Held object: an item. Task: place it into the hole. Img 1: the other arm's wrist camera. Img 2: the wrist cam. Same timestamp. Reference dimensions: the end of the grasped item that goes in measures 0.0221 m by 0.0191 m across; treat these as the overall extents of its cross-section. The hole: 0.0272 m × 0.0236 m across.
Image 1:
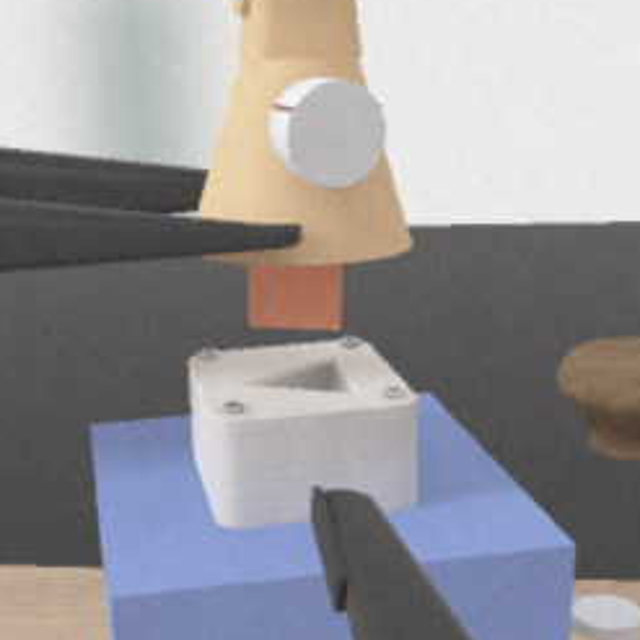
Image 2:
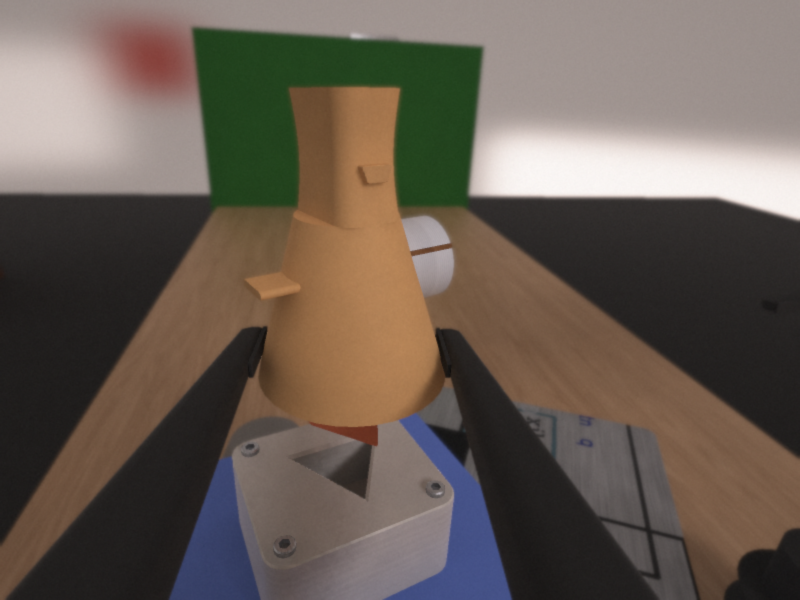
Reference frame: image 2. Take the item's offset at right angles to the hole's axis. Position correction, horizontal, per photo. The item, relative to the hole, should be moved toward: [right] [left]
Left

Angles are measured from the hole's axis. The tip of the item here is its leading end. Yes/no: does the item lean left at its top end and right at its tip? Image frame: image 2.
yes

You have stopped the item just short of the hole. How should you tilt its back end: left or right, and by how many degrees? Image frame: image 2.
Right, 2°

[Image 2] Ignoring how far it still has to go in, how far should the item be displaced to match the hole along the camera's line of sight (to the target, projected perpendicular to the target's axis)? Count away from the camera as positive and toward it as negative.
+2 mm

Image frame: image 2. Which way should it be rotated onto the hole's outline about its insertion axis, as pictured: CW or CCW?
CW

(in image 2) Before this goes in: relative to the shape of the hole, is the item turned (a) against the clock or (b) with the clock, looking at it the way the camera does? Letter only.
a
